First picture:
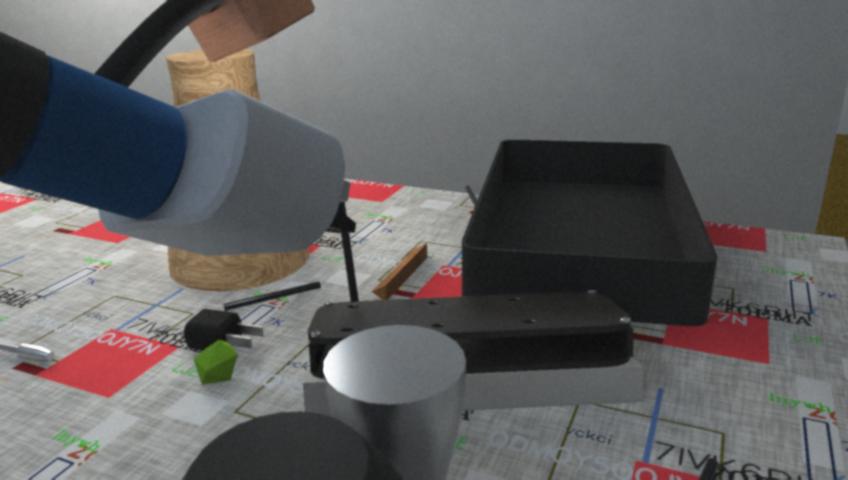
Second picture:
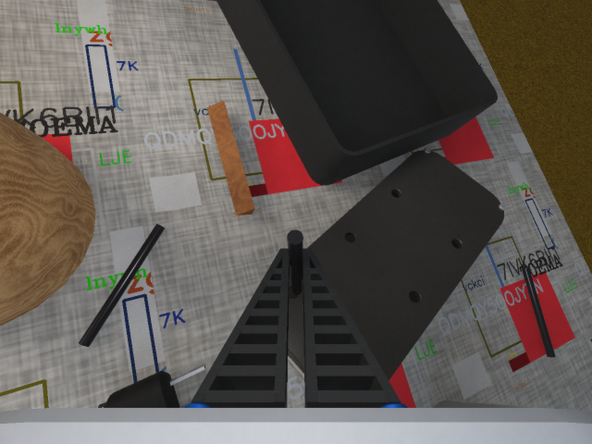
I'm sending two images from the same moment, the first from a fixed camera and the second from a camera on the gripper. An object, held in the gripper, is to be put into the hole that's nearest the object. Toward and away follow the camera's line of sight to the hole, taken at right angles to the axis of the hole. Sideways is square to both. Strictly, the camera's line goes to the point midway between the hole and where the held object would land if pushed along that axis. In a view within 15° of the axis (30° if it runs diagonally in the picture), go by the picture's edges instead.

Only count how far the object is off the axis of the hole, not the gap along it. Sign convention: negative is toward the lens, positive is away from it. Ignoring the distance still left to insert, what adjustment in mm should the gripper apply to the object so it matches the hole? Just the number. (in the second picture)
-0.9
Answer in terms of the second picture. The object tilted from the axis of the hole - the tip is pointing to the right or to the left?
Right
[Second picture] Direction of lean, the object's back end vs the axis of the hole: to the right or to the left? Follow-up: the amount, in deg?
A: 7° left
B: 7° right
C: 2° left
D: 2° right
A
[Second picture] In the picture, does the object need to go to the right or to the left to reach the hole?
It needs to go to the left.
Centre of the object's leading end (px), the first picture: (354, 301)
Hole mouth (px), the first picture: (352, 306)
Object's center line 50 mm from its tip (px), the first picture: (342, 213)
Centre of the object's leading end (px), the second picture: (297, 290)
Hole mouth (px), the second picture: (293, 291)
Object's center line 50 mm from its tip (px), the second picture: (295, 253)
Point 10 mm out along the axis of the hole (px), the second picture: (295, 287)
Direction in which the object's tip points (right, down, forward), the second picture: [0.01, 0.46, 0.89]
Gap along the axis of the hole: 3.0 mm
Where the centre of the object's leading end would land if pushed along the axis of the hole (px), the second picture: (296, 291)
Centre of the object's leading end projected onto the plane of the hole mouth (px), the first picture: (355, 306)
